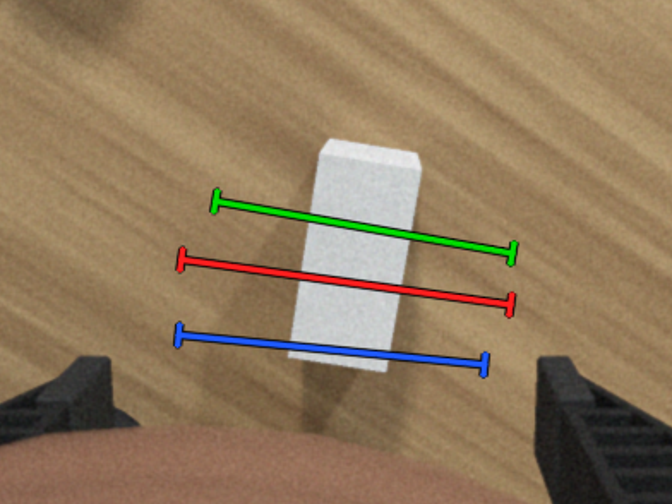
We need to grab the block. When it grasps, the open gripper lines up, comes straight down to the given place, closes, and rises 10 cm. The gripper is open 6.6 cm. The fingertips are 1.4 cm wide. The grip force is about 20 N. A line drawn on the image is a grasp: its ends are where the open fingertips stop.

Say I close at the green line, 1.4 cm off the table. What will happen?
It's held firmly, and lifts cleanly.
